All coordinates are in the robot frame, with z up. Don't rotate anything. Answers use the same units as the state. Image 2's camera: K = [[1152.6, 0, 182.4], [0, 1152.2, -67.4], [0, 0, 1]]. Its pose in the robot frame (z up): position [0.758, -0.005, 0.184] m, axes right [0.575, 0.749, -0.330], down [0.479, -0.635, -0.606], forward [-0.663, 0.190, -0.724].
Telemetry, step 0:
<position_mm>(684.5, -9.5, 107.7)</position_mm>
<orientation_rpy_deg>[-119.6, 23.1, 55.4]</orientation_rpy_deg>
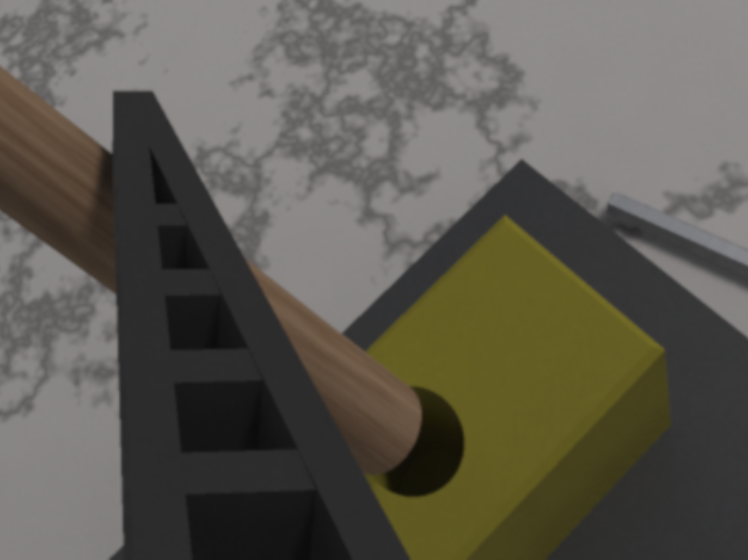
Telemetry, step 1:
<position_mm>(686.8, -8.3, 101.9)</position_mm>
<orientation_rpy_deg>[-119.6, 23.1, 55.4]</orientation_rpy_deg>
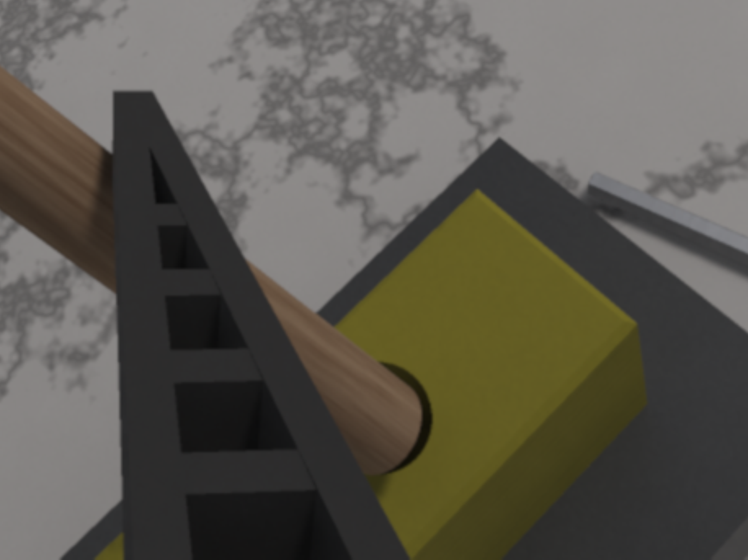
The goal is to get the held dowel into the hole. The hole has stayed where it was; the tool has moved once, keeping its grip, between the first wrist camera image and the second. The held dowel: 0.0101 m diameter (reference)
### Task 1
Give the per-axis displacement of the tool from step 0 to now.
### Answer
(2.3, 1.2, -5.8)
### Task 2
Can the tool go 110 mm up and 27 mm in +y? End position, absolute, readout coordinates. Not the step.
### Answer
(686.8, 18.7, 211.9)
